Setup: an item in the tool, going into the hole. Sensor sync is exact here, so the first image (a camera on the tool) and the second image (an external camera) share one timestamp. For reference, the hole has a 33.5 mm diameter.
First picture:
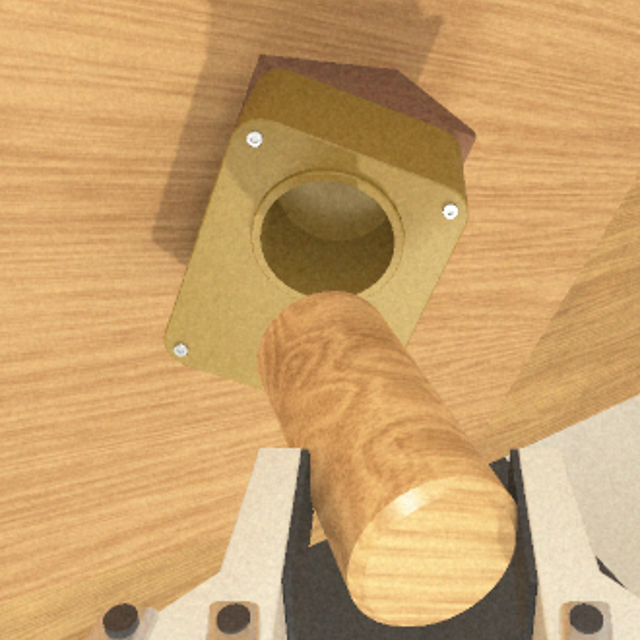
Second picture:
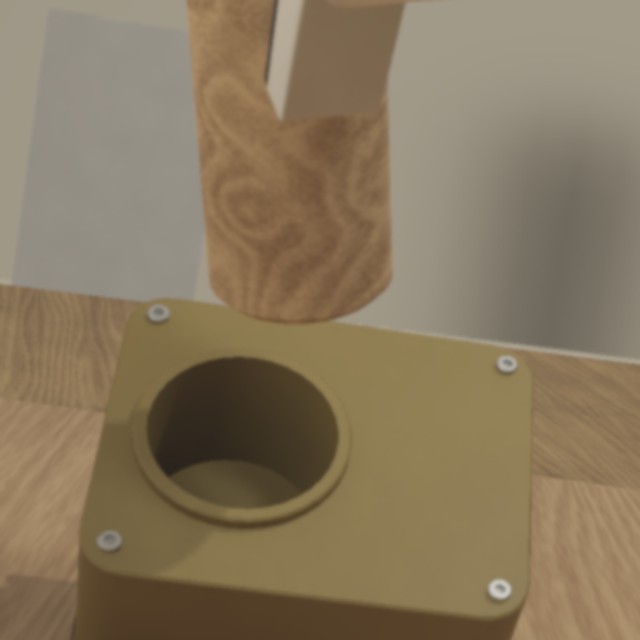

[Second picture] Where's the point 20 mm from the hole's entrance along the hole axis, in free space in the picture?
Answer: x=254, y=358
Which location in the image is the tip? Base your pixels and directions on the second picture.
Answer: x=302, y=284
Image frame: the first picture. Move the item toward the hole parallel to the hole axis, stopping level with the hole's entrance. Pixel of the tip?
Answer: x=333, y=266
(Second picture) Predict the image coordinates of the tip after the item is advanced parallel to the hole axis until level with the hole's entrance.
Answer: x=280, y=418
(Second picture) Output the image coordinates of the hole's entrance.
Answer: x=243, y=430
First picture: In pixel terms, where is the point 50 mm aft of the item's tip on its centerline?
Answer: x=401, y=491
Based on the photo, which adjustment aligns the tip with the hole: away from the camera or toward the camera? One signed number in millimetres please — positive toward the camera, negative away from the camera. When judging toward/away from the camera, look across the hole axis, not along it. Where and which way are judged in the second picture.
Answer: 3.8
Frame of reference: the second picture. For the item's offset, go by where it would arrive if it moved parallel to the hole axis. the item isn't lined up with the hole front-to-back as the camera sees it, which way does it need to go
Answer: forward, toward the camera
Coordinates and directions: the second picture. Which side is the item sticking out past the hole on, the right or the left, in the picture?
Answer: right
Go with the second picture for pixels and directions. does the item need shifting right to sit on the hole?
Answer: no
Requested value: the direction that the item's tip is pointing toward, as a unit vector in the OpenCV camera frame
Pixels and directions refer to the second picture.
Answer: [-0.02, 0.87, 0.49]
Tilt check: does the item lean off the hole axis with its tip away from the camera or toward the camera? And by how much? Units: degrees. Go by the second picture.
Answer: Toward, 19°
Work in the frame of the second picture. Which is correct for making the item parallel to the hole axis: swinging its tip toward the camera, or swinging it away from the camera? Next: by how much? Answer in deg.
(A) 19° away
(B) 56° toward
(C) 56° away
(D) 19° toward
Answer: A
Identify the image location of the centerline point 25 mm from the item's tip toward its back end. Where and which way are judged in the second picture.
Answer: x=294, y=144
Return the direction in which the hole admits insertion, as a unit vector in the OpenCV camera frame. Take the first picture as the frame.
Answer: [0.00, -0.48, 0.87]
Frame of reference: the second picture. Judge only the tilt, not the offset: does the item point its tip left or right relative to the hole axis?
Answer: Right
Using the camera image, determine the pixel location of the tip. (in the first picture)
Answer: x=321, y=347
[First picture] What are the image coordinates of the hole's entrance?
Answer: x=327, y=242
